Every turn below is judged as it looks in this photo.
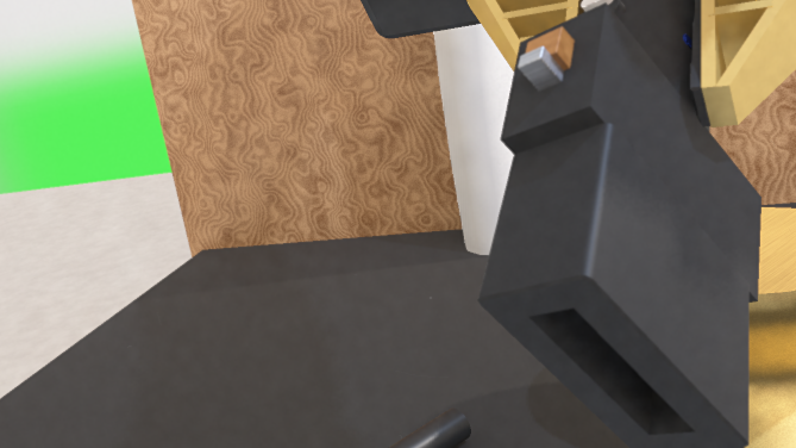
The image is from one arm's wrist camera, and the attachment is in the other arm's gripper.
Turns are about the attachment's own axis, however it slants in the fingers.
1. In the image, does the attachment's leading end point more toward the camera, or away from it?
toward
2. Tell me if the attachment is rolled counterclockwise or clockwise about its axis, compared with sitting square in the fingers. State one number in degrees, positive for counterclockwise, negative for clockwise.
19
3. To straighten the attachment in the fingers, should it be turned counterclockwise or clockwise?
clockwise
